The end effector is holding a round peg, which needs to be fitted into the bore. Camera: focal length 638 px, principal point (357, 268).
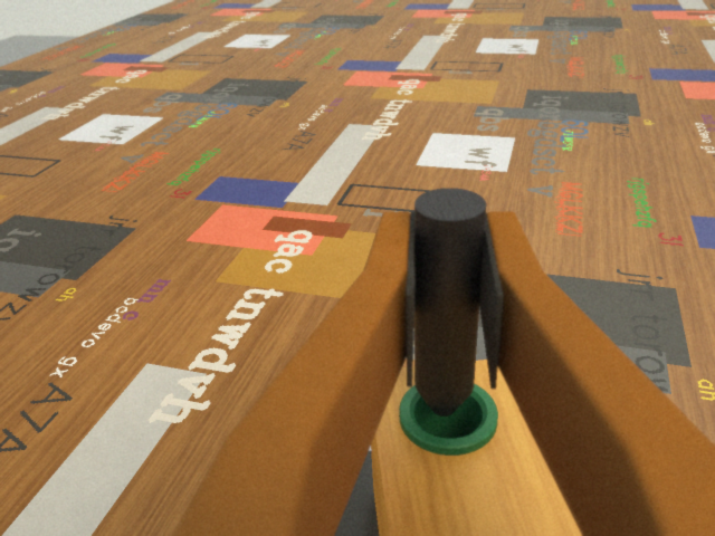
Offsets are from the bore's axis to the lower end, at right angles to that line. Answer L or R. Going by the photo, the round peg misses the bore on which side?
L
